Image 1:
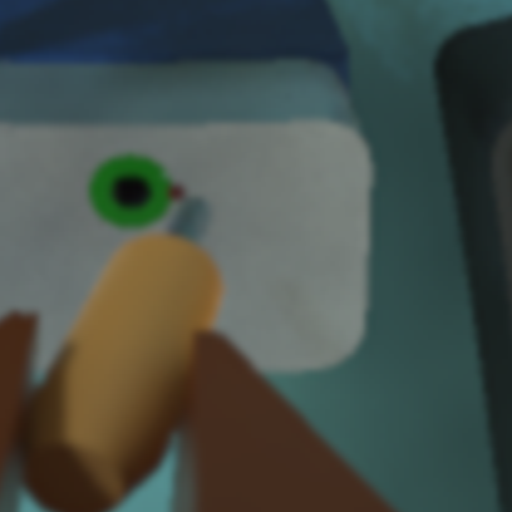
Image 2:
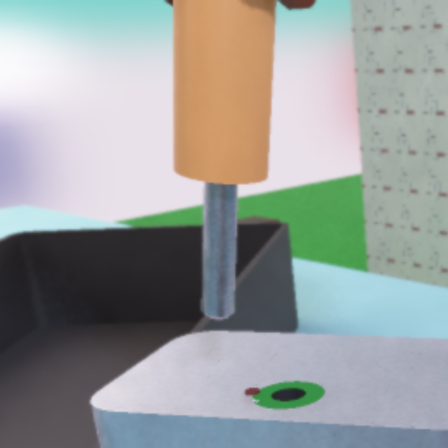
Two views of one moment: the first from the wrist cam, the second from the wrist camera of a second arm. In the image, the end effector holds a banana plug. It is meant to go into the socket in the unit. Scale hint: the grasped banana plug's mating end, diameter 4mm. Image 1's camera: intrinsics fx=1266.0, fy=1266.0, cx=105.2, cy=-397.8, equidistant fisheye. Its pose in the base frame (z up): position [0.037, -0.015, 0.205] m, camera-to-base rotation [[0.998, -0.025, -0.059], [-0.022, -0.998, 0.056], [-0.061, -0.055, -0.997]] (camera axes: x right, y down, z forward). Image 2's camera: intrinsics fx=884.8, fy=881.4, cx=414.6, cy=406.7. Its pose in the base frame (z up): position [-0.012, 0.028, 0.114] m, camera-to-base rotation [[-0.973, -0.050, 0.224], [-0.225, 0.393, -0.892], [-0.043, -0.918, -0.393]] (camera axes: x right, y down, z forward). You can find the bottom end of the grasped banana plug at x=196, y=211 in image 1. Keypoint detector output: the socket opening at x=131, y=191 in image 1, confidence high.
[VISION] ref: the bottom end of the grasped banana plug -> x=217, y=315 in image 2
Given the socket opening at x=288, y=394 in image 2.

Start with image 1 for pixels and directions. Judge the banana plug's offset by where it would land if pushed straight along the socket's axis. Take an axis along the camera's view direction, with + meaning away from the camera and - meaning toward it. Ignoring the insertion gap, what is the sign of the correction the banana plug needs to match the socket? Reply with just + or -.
+
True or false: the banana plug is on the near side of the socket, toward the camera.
True
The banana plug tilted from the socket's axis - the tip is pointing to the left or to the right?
right
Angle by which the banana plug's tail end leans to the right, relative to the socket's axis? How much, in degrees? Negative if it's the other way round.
-10
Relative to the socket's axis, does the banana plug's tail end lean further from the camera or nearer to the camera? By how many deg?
0°
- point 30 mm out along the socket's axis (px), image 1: x=117, y=317
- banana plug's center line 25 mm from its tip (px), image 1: x=147, y=321
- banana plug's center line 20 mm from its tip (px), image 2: x=221, y=155
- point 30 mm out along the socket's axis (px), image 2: x=263, y=163
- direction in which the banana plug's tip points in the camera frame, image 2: [-0.12, 0.89, 0.44]
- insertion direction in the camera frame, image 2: [0.04, 0.92, 0.39]
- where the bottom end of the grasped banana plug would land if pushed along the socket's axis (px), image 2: x=229, y=400
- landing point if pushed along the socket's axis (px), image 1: x=195, y=169
